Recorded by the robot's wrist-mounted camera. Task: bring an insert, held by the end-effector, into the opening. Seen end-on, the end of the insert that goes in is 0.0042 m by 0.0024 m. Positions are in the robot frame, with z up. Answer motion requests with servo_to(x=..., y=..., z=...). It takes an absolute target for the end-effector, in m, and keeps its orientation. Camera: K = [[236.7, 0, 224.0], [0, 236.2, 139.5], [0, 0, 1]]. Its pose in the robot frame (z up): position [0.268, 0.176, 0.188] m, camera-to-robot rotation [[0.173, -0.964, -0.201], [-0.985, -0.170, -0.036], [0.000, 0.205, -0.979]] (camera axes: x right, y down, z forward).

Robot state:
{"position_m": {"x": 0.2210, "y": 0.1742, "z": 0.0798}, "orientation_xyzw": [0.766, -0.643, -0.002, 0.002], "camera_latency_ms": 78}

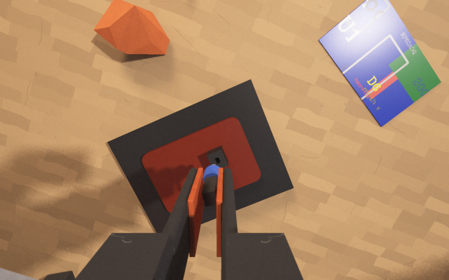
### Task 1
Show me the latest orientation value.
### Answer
[0.766, -0.643, -0.002, 0.002]
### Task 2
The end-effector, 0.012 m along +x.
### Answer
servo_to(x=0.2330, y=0.1742, z=0.0798)
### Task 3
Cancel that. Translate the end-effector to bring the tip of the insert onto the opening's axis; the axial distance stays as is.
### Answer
servo_to(x=0.2210, y=0.1724, z=0.0798)
